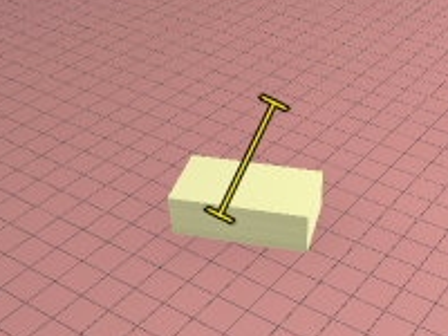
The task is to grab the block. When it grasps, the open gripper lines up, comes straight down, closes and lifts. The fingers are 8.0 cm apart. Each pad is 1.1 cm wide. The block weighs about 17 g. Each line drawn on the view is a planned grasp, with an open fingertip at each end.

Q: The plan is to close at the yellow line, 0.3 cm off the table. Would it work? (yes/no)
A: no
